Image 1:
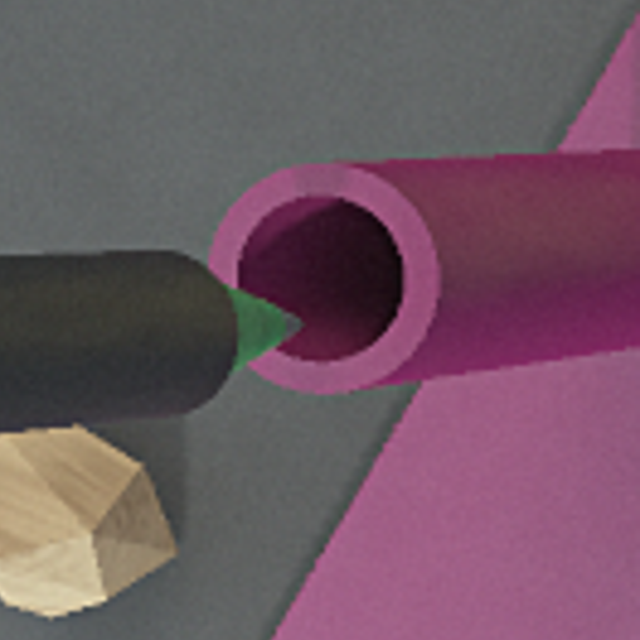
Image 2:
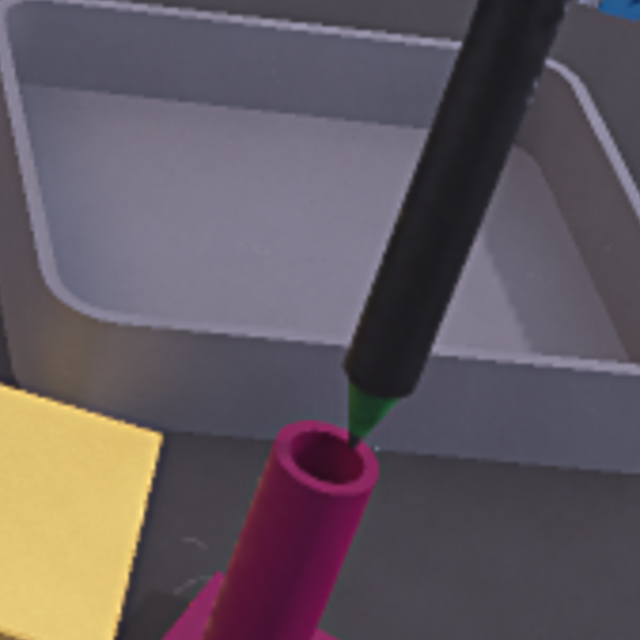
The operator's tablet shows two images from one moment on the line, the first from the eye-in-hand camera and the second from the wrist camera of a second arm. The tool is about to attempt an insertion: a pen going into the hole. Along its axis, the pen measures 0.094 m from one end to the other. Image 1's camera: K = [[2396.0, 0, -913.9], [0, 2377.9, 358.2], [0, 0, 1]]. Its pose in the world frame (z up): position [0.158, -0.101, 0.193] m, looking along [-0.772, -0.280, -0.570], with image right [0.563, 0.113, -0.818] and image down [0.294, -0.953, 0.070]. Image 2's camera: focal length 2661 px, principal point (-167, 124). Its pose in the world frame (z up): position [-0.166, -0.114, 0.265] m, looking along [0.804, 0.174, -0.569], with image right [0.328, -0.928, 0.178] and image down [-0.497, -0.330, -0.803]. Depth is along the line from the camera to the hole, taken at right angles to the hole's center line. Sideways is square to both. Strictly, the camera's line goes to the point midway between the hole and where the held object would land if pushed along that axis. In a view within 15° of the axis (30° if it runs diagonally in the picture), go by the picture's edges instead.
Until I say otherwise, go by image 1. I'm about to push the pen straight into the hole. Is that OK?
Not yet. Swing the pen's back end 2 deg toward the camera, pivoting on its leading end. Shift the pen 2.4 mm up in the image. Then slide it straight in.
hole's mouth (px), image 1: (318, 278)
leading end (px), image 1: (294, 324)
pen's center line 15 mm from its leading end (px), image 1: (128, 335)
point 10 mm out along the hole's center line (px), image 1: (220, 288)
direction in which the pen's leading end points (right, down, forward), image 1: [0.84, -0.05, 0.53]
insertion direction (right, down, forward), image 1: [0.82, -0.07, 0.57]
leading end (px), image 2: (351, 447)
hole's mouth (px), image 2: (326, 457)
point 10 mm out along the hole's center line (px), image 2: (350, 395)
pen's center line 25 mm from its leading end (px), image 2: (410, 293)
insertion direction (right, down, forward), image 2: [-0.18, 0.80, 0.57]
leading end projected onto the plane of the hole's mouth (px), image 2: (346, 461)
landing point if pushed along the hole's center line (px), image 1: (316, 321)
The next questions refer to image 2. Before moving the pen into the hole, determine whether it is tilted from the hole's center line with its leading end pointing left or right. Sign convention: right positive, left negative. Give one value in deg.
0
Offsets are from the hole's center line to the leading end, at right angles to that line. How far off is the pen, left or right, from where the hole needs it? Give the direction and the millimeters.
2.3 mm right
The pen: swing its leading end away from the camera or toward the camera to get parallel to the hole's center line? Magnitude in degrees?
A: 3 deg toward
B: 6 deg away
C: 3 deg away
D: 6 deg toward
A
